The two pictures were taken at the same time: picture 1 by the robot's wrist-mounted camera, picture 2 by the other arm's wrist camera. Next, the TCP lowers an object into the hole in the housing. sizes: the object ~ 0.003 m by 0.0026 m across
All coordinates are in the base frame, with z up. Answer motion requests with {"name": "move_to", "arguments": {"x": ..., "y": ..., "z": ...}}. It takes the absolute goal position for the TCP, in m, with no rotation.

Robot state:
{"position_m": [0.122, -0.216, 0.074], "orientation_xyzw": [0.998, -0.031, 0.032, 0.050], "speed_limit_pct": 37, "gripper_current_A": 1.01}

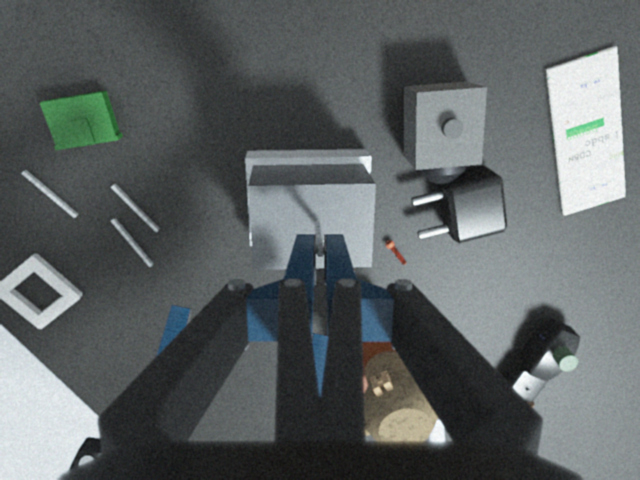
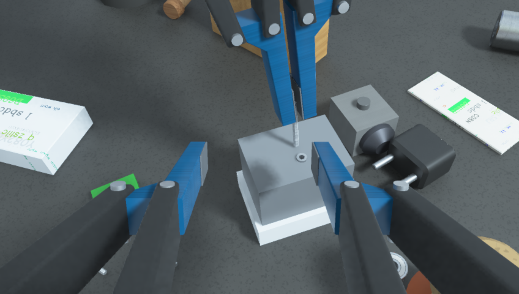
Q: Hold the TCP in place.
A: {"name": "move_to", "arguments": {"x": 0.122, "y": -0.216, "z": 0.074}}
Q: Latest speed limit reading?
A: 37%
